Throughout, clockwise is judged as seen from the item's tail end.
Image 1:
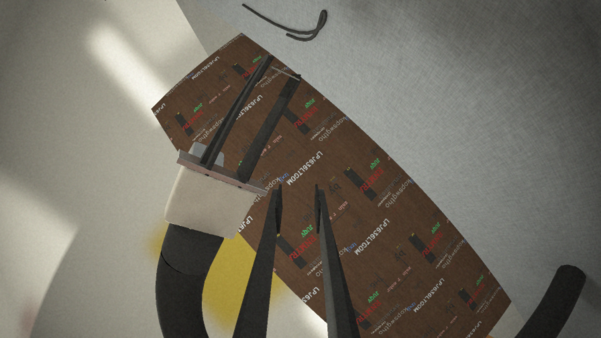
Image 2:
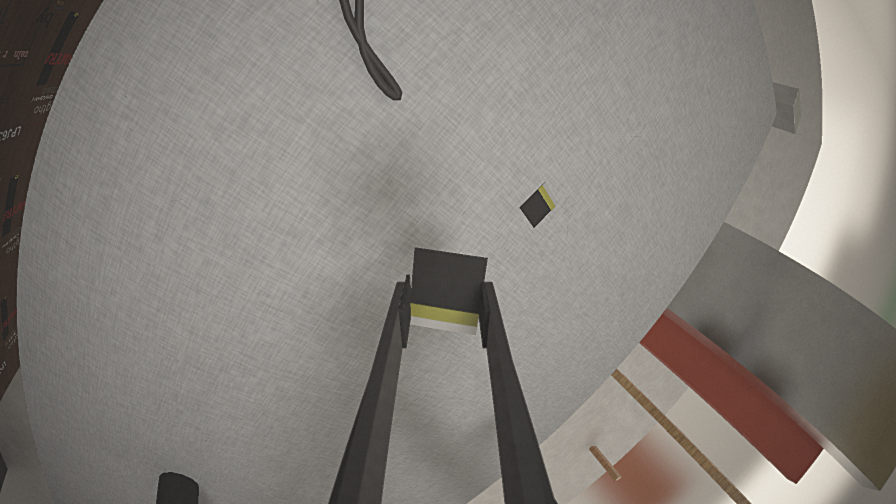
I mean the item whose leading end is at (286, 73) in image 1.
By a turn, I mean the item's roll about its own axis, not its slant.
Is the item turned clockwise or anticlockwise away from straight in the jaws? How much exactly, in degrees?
clockwise, 8°
